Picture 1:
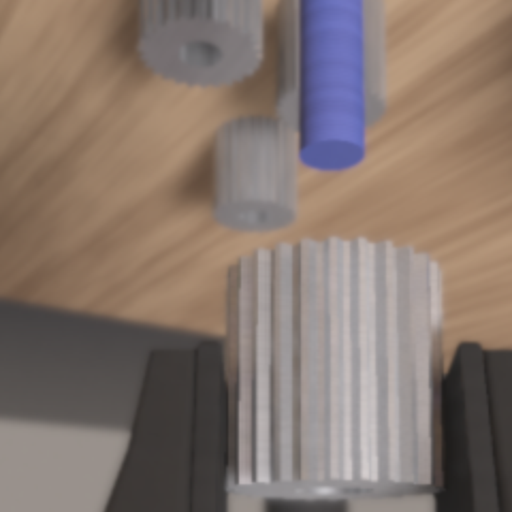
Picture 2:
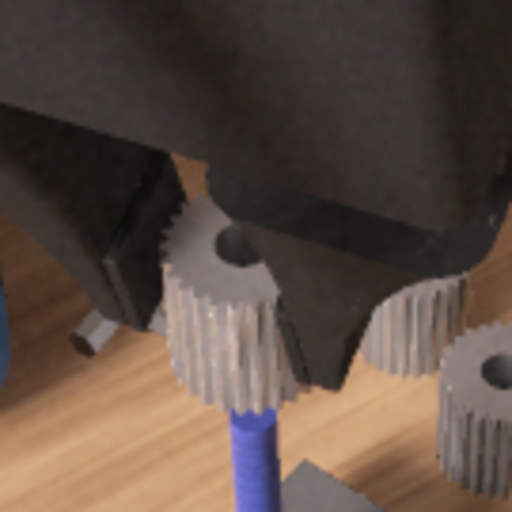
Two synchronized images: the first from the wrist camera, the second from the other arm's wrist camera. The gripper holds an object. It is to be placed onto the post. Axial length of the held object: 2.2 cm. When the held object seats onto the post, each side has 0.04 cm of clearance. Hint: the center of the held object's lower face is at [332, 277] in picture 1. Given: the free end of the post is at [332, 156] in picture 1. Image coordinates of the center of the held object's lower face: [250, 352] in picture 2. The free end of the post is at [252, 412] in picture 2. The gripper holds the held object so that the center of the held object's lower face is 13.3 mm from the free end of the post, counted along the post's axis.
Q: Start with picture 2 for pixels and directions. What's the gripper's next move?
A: It's lined up and straight, so slide it straight on.
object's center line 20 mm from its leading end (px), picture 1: [333, 467]
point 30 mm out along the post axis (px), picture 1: [334, 434]
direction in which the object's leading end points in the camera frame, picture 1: [0.00, -0.99, 0.14]
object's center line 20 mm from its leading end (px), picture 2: [244, 256]
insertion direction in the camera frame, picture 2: [-0.01, 0.63, 0.77]
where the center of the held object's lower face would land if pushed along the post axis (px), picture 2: [253, 411]
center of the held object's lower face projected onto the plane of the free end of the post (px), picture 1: [331, 157]
